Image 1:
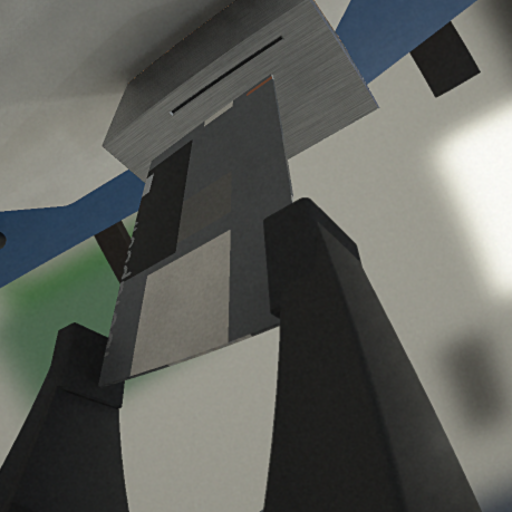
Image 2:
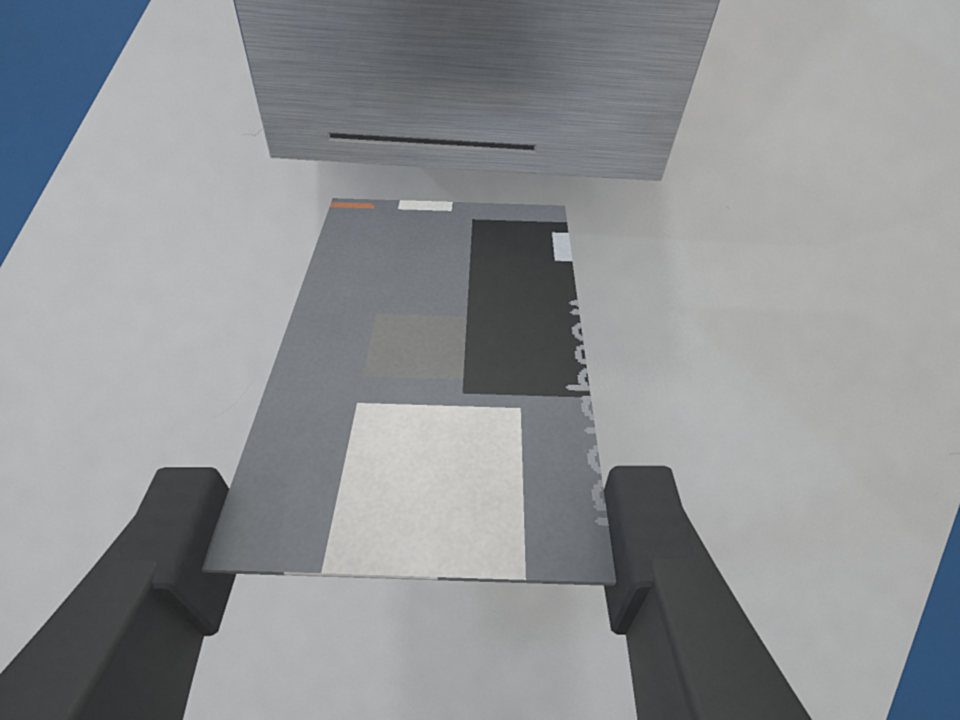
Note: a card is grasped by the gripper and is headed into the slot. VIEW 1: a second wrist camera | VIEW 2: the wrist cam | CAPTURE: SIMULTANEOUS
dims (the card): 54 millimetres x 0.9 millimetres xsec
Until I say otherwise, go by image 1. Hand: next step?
Tilt the card's tail end 2° to the far side, pivoting on its leading end. Turn it 2° clockwise, as seen from its tail end. Shift the card 5 mm right and 3 mm to the near side. Then push it straight in.

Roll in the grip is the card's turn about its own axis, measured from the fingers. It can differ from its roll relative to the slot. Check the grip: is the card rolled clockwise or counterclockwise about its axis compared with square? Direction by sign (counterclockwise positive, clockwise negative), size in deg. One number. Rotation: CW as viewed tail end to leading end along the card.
-1
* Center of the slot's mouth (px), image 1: (223, 76)
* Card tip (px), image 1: (207, 120)
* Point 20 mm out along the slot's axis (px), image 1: (223, 102)
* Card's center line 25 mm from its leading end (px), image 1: (202, 164)
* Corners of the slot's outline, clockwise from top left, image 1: (172, 111), (278, 38), (280, 40), (174, 113)
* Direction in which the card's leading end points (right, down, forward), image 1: [0.02, -0.66, 0.75]
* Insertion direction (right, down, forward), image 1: [0.01, -0.69, 0.73]
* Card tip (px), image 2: (448, 203)
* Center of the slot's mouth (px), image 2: (432, 142)
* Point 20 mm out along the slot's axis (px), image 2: (426, 181)
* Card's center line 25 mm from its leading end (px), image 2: (441, 273)
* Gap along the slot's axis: 27 mm
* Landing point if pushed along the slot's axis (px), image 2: (453, 147)
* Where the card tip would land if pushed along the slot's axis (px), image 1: (210, 82)

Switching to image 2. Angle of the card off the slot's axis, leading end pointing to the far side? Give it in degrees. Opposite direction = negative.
-2

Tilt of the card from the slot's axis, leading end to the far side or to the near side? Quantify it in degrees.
2° to the near side
